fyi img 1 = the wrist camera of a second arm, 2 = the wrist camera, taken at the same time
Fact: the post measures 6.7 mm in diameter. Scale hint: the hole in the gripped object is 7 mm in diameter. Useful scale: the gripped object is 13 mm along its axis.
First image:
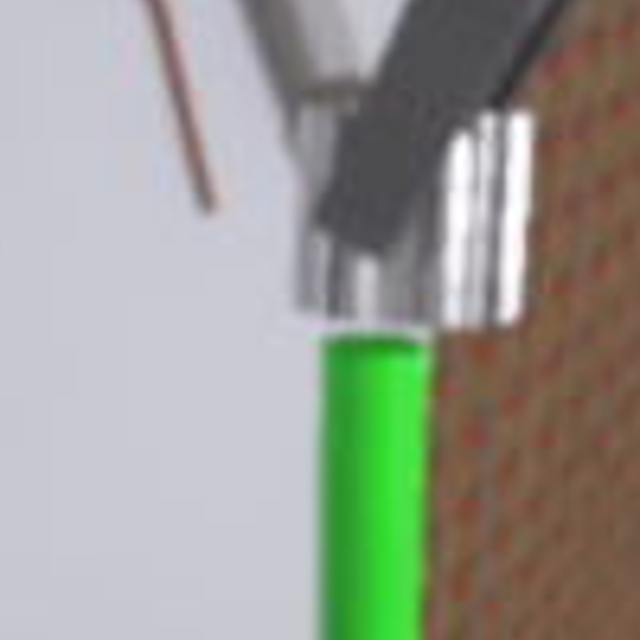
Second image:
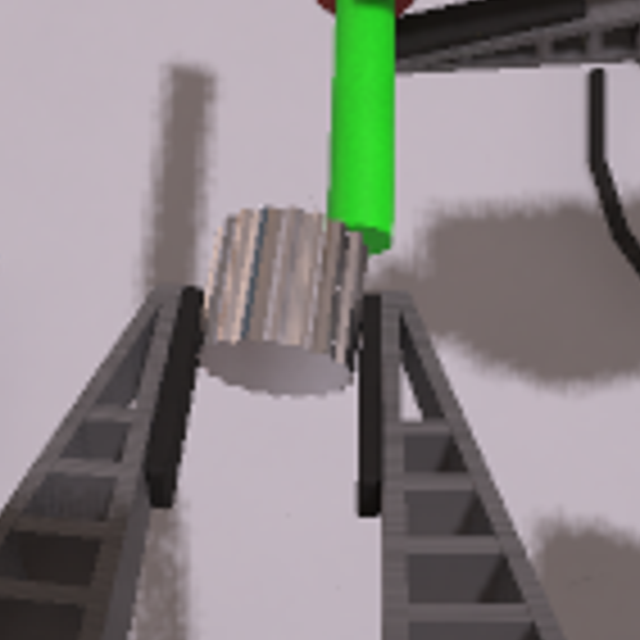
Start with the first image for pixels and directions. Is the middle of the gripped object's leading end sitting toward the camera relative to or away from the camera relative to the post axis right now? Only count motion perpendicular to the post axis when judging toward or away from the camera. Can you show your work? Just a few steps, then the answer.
The first image: leading end at x=403, y=311, post at x=372, y=343
The second image: leading end at x=293, y=243, post at x=359, y=241
Let g be the gap along the axis, d the offset away from the first image's camera, and s the offset to the right in the first image
s ≈ 1.9 mm
In the first image it looks 2.2 mm out along the axis: 0.97 g + 0.24 d = 2.2
In the second image it looks -6.5 mm across the axis (right is positive): -0.98 d - 0.19 s = -6.5
Solving: g = 0.7 mm, d = 6.3 mm
Answer: away

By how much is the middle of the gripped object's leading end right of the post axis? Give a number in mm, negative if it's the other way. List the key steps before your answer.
Leading end at x=403, y=311, post at x=372, y=343
Gap along the axis ≈ 0.8 mm
Pushed straight on, it lands at x=402, y=322
Its miss has a component of 29.1 px right
Scale that way ≈ 15.38 px/mm
Offset = 29.1 / 15.38 = 1.9 mm
Answer: 1.9

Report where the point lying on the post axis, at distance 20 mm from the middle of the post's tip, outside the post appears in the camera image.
x=384, y=24

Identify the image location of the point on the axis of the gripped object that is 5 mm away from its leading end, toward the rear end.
x=407, y=236

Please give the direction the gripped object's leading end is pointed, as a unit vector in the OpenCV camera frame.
[-0.07, 0.97, 0.22]

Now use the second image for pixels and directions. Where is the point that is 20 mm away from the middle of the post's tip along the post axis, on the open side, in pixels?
x=355, y=435

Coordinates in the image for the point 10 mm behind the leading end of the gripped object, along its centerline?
x=279, y=336

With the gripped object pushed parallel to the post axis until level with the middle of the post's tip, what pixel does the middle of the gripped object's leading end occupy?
x=293, y=236

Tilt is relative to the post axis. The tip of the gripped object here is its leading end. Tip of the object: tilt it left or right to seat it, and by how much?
Left by 5°
